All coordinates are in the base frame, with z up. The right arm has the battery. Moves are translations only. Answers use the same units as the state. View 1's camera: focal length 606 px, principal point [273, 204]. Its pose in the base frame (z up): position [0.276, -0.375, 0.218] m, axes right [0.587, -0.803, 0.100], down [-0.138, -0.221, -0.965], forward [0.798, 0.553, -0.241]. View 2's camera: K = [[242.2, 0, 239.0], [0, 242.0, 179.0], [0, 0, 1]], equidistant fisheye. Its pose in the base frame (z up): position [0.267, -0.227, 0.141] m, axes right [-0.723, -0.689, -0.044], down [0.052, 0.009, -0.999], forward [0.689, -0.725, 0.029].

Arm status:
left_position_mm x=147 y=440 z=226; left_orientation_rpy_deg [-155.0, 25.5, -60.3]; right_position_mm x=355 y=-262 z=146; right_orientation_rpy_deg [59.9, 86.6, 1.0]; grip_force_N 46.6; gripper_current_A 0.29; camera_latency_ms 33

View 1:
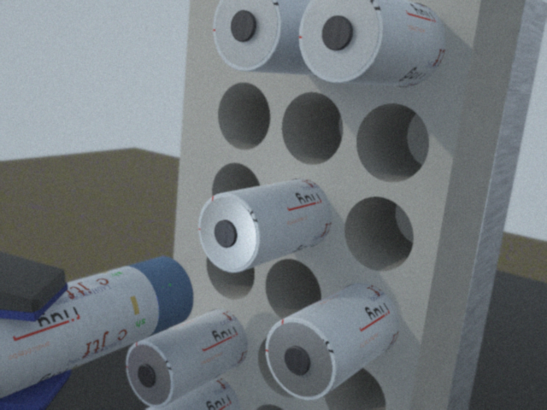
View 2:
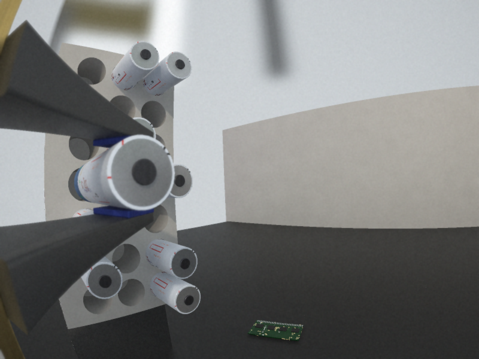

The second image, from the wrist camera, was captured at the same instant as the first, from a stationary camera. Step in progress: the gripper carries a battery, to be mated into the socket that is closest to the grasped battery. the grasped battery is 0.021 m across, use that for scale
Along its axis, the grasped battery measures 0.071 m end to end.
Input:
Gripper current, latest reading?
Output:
0.29 A

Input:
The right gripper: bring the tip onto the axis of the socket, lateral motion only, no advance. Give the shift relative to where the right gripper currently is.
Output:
x=0 y=0 z=0
